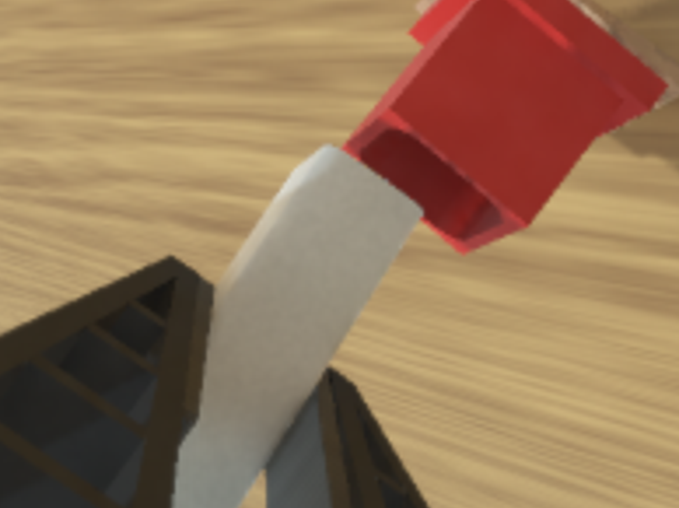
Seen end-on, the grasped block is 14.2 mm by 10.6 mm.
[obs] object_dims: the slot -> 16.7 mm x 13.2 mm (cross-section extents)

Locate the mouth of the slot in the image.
(427, 186)

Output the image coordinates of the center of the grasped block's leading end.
(356, 191)

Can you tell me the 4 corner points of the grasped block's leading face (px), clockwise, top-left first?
(289, 173), (330, 140), (429, 211), (379, 238)

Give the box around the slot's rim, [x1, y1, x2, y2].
[351, 120, 512, 245]

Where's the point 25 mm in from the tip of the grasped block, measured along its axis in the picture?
(205, 424)

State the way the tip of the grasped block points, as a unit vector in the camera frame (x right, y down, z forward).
[0.52, -0.78, 0.33]

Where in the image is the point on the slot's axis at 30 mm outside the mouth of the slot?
(222, 447)

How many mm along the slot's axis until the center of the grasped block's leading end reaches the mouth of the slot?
4.7 mm

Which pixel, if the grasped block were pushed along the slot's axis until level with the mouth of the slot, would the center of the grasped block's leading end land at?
(386, 153)
